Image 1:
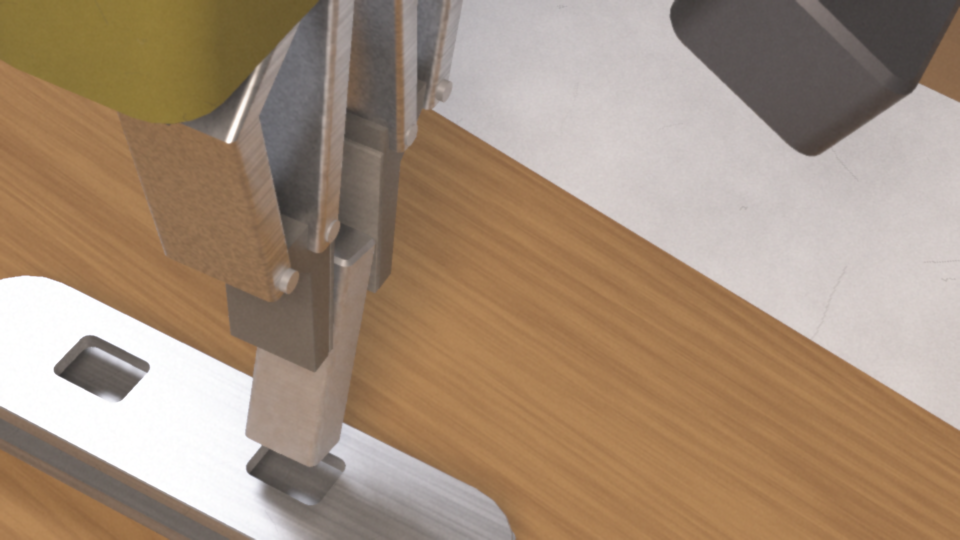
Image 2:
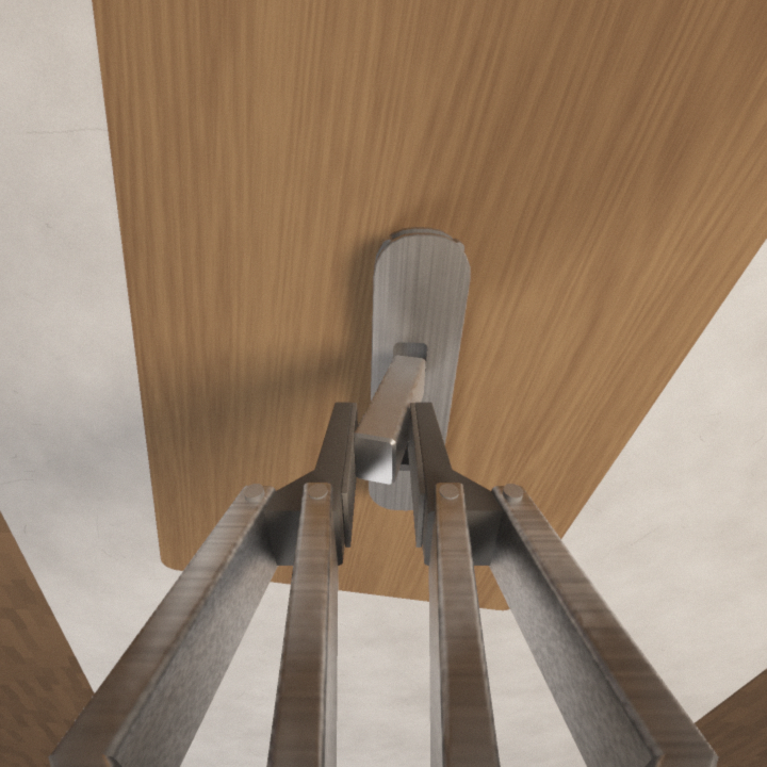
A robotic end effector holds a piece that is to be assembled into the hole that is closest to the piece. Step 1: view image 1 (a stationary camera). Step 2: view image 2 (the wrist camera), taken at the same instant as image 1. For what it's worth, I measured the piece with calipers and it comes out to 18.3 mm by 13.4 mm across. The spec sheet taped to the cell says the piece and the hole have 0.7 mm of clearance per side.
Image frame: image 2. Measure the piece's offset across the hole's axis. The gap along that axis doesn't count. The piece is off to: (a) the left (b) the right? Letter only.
a

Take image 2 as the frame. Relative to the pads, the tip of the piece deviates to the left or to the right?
right

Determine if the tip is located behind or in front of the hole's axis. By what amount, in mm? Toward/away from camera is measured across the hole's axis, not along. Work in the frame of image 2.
behind, 1 mm

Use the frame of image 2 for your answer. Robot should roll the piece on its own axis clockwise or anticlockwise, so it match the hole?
clockwise

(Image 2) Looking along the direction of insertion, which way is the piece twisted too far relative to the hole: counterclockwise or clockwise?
counterclockwise

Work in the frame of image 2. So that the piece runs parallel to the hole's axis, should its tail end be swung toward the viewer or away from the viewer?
away

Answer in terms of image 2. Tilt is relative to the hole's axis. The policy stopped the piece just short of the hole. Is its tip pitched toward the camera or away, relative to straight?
Its tip is pitched away from the camera.

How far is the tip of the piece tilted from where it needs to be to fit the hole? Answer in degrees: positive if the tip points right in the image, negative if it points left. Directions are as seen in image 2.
+14.5°

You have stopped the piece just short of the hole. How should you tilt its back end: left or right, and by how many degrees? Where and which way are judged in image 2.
Right, 14.5°
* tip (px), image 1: [291, 439]
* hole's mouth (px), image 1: [295, 466]
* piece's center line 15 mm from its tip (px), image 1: [300, 386]
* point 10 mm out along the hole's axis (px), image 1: [295, 439]
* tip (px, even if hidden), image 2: [409, 375]
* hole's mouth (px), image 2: [409, 363]
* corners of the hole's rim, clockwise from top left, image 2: [393, 342], [428, 343], [424, 382], [391, 381]
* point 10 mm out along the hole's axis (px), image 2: [410, 374]
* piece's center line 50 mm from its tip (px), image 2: [377, 450]
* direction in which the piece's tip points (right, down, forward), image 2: [0.25, -0.49, 0.83]
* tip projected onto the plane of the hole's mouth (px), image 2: [408, 365]
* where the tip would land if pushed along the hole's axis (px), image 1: [292, 463]
